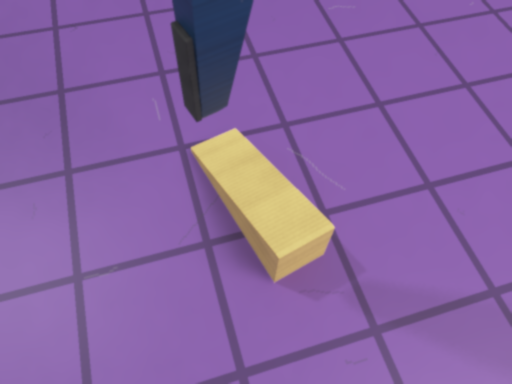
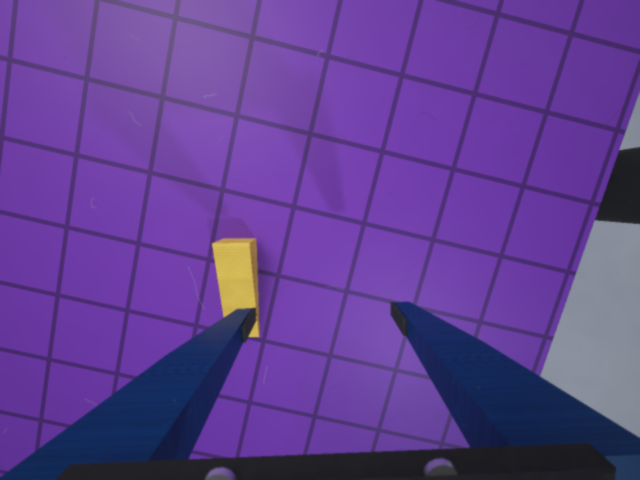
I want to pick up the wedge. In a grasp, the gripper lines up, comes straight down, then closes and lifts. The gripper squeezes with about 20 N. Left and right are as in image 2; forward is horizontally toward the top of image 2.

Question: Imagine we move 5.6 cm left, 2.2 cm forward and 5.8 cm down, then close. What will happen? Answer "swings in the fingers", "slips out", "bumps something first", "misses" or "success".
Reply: success

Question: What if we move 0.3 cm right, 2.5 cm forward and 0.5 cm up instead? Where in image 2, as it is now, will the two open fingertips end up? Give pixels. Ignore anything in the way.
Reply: [260, 263] and [401, 257]

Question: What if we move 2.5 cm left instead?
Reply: [202, 313] and [336, 308]
